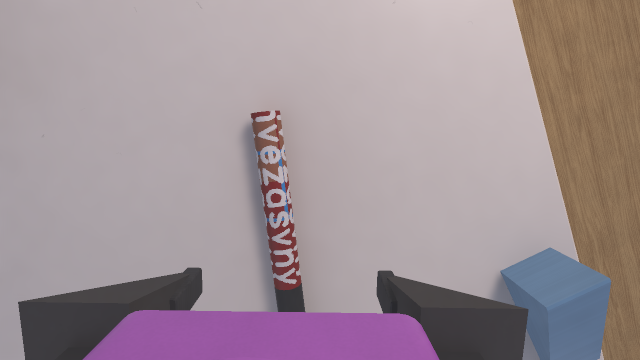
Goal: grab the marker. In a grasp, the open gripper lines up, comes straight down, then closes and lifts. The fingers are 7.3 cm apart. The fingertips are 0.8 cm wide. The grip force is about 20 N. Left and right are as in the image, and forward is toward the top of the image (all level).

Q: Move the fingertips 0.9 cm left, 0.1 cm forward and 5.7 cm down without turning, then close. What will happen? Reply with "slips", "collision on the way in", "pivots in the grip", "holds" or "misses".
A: holds

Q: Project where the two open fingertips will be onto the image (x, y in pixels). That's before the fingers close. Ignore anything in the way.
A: (218, 234) and (344, 236)

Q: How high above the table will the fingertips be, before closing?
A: 0.6 cm

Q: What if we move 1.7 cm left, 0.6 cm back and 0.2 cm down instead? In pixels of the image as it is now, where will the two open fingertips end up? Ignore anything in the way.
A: (165, 290) and (336, 293)

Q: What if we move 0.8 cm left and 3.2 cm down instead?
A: (207, 252) and (349, 254)

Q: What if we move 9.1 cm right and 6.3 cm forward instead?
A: (426, 128) and (610, 131)

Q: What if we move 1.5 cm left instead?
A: (165, 280) and (340, 283)

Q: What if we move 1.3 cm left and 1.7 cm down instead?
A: (187, 263) and (342, 266)

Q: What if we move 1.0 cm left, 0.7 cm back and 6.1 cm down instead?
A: (219, 245) and (341, 247)
